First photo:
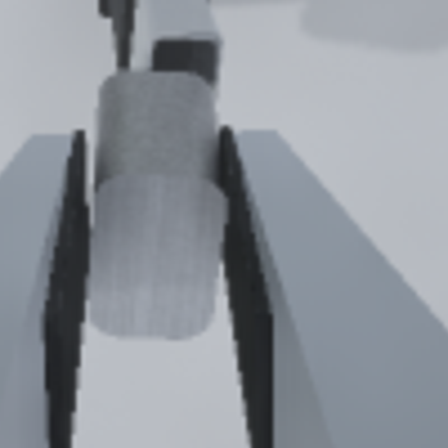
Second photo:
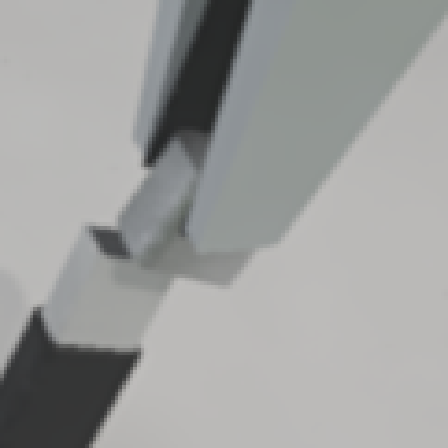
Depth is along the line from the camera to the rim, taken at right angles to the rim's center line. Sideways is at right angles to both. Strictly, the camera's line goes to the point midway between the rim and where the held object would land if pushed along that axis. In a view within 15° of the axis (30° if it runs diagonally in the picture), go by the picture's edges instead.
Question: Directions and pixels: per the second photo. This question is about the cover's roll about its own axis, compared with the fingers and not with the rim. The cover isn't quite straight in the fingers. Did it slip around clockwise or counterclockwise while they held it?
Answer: It slipped around clockwise, 5 degrees.
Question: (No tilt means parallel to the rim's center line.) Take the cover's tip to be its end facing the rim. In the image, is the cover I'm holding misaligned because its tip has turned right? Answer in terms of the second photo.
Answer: No
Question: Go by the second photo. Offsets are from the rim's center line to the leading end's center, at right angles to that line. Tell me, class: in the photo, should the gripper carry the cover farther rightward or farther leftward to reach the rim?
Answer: It should carry it farther leftward.
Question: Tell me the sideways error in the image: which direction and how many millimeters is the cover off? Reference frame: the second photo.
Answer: Right, 6.4 mm
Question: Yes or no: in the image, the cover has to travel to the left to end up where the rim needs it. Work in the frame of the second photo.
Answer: Yes
